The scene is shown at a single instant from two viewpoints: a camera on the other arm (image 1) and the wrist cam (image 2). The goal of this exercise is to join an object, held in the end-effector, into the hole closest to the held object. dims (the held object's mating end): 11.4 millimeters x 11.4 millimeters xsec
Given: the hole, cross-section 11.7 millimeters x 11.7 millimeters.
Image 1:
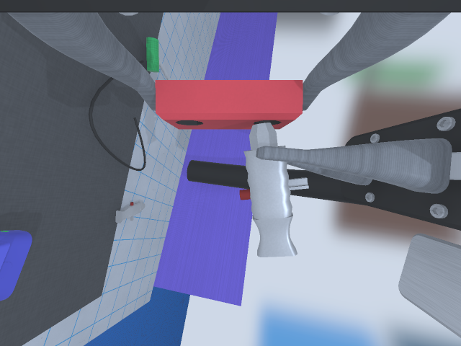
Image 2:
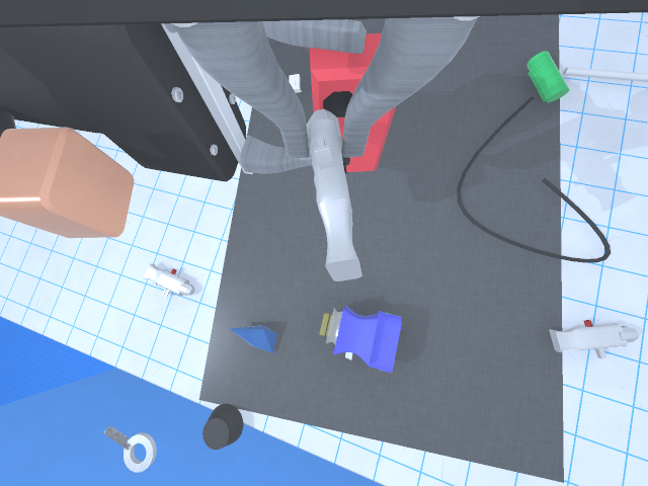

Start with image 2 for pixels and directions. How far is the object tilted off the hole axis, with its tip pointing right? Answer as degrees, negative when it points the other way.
-4
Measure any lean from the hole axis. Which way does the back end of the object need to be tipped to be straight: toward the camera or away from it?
The back end needs to be tipped away from the camera.
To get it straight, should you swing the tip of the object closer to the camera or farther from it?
closer
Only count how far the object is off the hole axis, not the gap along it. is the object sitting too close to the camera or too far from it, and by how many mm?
too far from the camera, 3 mm
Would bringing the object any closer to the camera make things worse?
No
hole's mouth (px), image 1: (267, 123)
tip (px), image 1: (261, 124)
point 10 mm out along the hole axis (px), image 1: (266, 144)
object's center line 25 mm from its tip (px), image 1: (268, 180)
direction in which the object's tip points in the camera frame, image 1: [-0.14, -0.99, -0.10]
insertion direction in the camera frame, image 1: [0.00, -1.00, -0.03]
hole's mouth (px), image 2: (340, 105)
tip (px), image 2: (321, 118)
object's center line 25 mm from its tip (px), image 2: (330, 173)
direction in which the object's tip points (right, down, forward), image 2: [-0.11, -0.90, 0.43]
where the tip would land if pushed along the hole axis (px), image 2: (321, 114)
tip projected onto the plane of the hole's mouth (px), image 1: (261, 120)
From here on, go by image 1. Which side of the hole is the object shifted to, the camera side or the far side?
The camera side, 7 mm.
